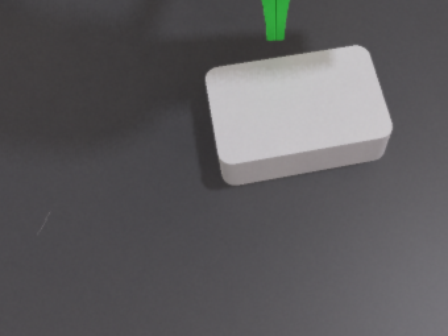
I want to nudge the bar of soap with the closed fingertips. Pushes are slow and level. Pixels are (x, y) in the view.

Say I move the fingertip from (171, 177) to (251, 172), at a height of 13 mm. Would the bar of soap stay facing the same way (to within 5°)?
No
